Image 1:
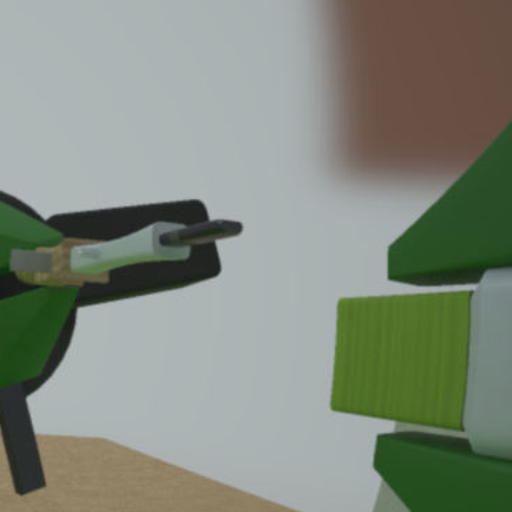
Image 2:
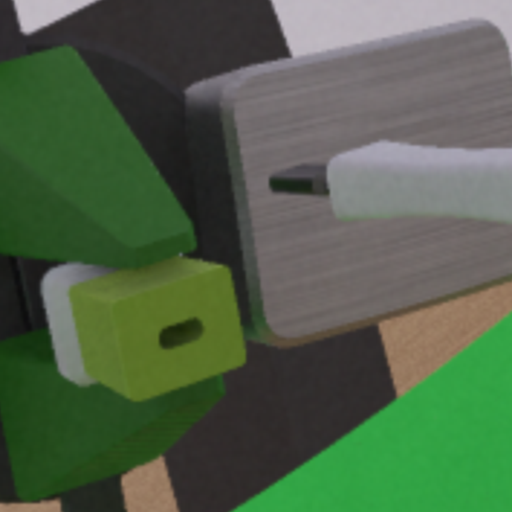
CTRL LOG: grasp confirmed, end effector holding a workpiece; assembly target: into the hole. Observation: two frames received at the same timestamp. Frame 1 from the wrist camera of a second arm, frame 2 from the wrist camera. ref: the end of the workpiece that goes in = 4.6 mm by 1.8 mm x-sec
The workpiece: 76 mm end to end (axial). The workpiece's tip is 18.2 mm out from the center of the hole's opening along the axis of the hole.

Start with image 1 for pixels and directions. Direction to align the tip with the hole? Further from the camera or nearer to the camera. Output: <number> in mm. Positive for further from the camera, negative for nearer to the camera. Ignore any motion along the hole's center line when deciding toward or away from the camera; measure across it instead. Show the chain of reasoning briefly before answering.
Image 1: tip at (232, 226), hole at (371, 356)
Image 2: tip at (285, 178), hole at (181, 333)
Let g be the gap along the axis, d the offset away from image 1's camera, and s the offset downward in image 1
s ≈ -15.8 mm
In image 1 it looks 18.6 mm out along the axis: 0.81 g - 0.58 d - 0.08 s = 18.6
In image 2 it looks 4.4 mm out along the axis: 0.41 g - 0.81 d + 0.42 s = 4.4
Solving: g = 18.3 mm, d = -4.4 mm
Final answer: +4.4
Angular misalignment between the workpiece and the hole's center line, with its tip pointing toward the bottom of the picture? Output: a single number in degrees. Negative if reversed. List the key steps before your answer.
Tip at (232, 226)
50 mm back along its center line: (78, 262)
If it were straight, that would be at (74, 262)
The difference has a component of 0.0 px toward the top of the picture
At about 4.96 px/mm, that's 0.0 / 4.96 = 0.0 mm
Its rear end leans asin(0.0 / 50) = 0° that way
Final answer: 0
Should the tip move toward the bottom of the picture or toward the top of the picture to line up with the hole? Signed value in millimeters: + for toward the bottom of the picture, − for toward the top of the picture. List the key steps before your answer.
Tip at (232, 226), hole at (371, 356)
Gap along the axis ≈ 18.2 mm
Pushed straight in, it lands at (336, 201)
Its miss has a component of 157.9 px toward the top of the picture
Scale that way ≈ 9.98 px/mm
Offset = 157.9 / 9.98 = 15.8 mm
Final answer: +15.8
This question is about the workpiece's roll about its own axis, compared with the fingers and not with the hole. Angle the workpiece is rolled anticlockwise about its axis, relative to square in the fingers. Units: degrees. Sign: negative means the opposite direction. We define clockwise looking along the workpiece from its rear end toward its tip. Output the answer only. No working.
+18
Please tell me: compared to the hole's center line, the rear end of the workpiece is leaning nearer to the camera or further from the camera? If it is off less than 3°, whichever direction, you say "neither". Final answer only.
neither
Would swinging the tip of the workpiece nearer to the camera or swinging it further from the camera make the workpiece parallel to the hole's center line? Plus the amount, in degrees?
further, 1°
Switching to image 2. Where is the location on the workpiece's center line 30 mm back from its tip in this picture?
(468, 183)
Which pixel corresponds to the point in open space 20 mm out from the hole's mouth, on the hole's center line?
(263, 363)
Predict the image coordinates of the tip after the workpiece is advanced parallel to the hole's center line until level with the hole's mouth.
(208, 176)
